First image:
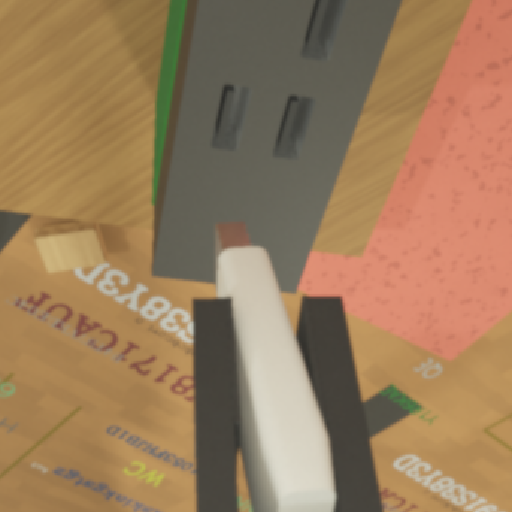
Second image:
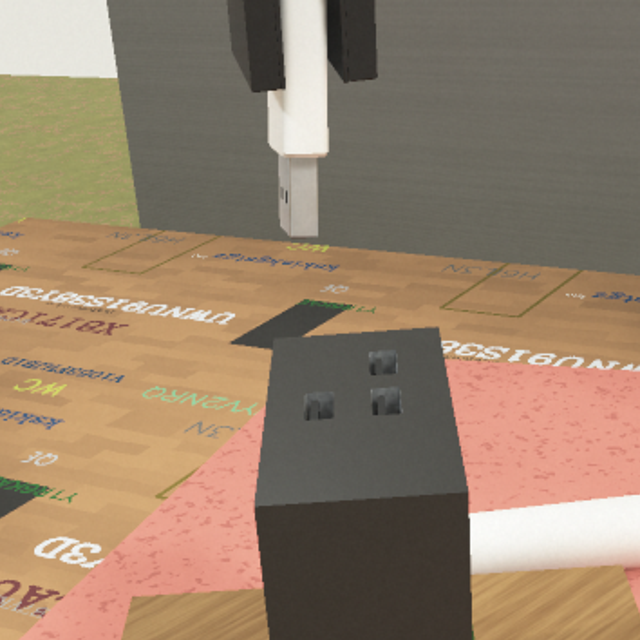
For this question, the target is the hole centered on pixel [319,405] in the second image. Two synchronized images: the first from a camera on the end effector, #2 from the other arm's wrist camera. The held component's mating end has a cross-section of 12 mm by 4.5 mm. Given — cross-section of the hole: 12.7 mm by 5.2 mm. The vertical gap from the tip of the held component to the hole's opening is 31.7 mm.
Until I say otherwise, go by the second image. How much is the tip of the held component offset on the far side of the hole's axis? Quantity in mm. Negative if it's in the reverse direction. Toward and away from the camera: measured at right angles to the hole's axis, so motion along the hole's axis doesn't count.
-7

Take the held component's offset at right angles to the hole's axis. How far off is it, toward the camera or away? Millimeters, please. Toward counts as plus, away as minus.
+7 mm

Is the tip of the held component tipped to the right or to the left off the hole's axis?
Left

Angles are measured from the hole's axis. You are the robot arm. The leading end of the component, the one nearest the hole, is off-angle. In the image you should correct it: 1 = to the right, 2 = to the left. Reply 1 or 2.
1

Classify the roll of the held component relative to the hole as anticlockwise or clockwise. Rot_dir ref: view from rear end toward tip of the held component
Anticlockwise

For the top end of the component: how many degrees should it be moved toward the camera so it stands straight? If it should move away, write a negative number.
+6°

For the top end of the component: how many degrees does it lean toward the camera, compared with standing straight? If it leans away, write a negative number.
-6°

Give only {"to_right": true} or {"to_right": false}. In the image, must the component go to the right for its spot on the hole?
{"to_right": true}

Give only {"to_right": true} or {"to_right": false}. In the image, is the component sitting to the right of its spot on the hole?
{"to_right": false}
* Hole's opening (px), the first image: (230, 118)
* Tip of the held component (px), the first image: (229, 254)
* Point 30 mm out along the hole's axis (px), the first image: (241, 215)
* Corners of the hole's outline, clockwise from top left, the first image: (224, 83), (252, 88), (237, 151), (210, 147)
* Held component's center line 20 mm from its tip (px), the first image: (249, 333)
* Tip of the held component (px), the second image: (298, 232)
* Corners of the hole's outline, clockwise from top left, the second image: (305, 393), (333, 391), (333, 418), (303, 420)
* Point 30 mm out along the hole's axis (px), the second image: (304, 231)
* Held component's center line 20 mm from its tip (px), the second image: (296, 95)
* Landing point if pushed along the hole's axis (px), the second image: (315, 420)
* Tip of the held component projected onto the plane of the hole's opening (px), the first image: (220, 150)
